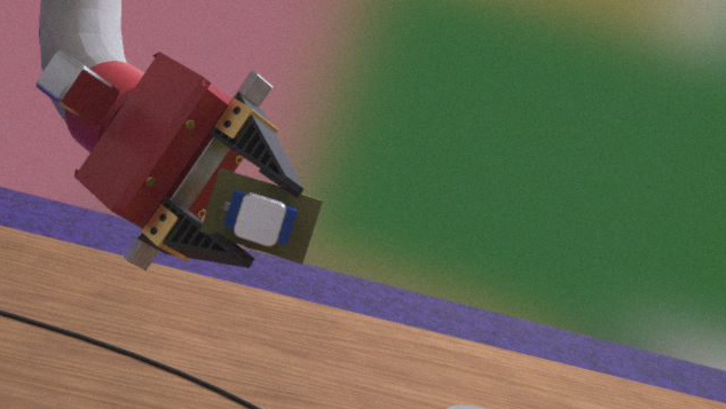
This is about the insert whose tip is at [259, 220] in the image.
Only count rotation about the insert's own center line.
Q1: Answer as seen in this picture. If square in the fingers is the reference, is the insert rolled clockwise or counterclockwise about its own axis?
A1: counterclockwise
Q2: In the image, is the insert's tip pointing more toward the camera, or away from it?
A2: toward
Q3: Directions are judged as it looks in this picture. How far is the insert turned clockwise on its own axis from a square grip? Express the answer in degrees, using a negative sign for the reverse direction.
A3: -17.1
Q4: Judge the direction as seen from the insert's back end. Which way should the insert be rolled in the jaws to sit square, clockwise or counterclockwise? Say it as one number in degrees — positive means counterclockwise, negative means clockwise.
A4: 17.1
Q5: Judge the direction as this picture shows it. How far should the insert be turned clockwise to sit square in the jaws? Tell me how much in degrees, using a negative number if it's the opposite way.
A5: 17.1
